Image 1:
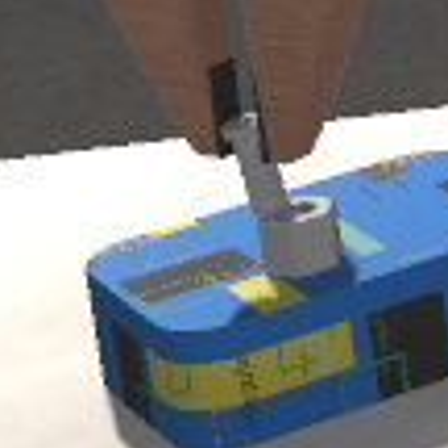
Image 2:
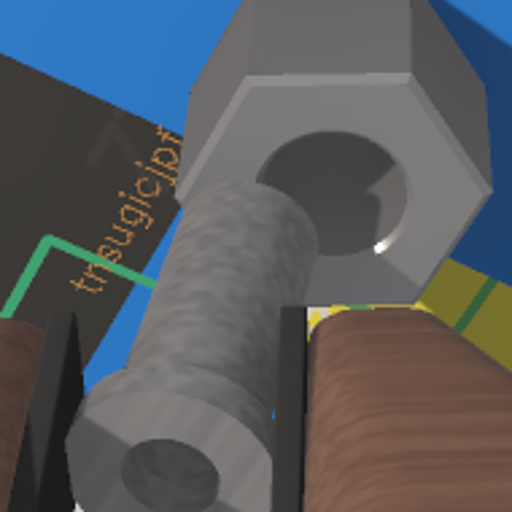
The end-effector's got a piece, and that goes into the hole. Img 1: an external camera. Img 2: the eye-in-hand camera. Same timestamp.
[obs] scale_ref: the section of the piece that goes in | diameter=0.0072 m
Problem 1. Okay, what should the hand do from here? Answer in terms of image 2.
Tilt the piece's rear end 8° to the right and 2° nearer to the camera, pivoting on its tip. Move the piece 4 mm to the right and 2 mm nearer to the camera. Then push it straight in.
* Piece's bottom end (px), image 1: [271, 208]
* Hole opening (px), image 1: [296, 209]
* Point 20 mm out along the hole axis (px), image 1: [281, 110]
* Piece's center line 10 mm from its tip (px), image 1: [257, 159]
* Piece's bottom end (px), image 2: [248, 239]
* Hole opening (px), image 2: [333, 198]
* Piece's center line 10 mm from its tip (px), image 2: [208, 363]
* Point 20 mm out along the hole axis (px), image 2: [323, 454]
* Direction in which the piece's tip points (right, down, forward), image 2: [0.13, -0.58, 0.80]
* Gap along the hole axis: 1 mm
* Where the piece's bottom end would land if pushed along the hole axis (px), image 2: [249, 232]
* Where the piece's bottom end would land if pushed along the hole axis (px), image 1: [271, 211]
